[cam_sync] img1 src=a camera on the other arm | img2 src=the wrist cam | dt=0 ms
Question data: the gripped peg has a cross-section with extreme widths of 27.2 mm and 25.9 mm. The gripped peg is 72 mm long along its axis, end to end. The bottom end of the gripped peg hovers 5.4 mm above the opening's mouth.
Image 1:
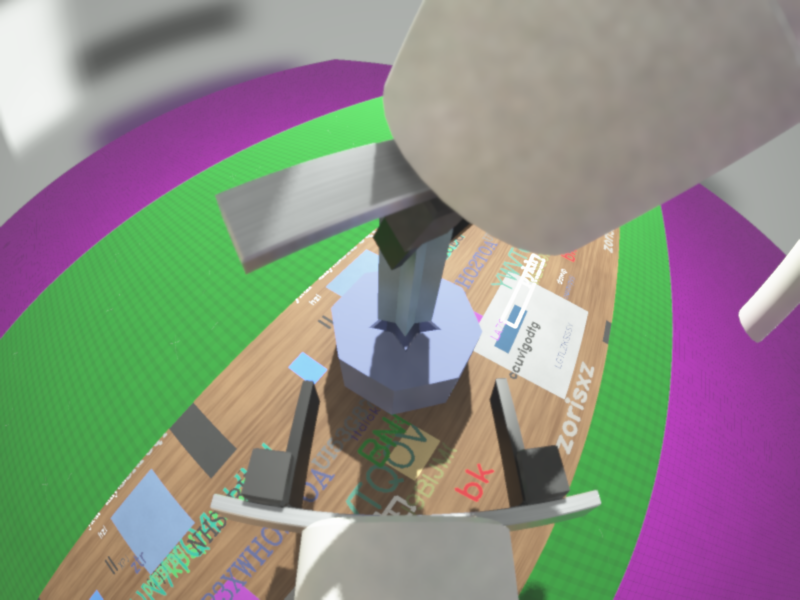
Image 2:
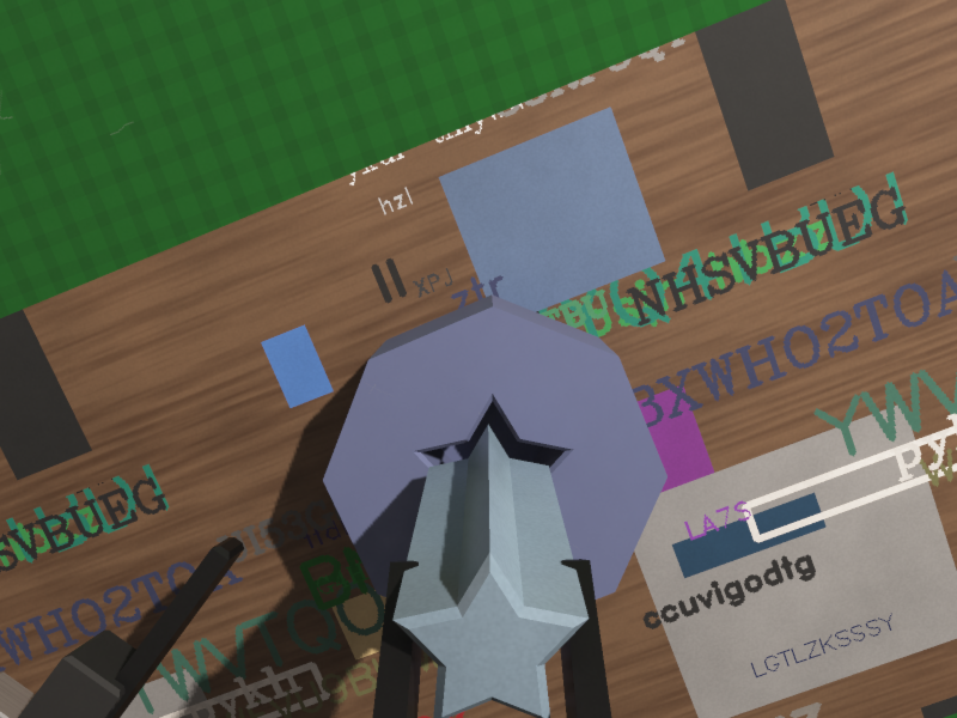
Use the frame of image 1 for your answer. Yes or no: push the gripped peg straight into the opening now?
Yes. It's lined up and straight, so push it straight in.
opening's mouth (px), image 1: [405, 319]
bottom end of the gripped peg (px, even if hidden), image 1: [404, 314]
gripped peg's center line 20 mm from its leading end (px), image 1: [407, 288]
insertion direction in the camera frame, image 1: [-0.06, 0.63, 0.77]
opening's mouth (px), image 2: [493, 475]
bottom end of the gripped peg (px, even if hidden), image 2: [489, 483]
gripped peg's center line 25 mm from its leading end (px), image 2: [489, 524]
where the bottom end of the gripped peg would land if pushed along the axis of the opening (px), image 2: [488, 476]
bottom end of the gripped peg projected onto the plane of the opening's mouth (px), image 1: [403, 320]
